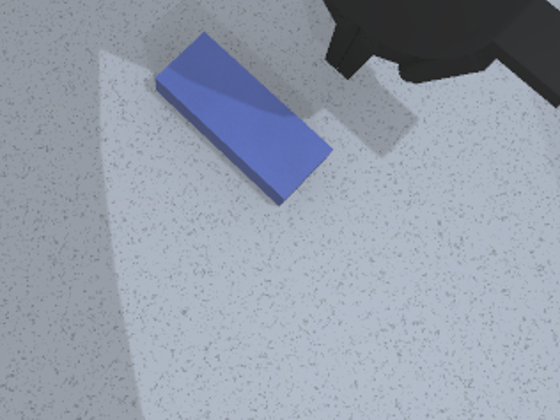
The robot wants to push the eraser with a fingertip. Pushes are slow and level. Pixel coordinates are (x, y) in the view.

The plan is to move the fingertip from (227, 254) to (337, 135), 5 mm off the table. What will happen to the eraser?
It slides, and turns counterclockwise by about 50° (seen from above).
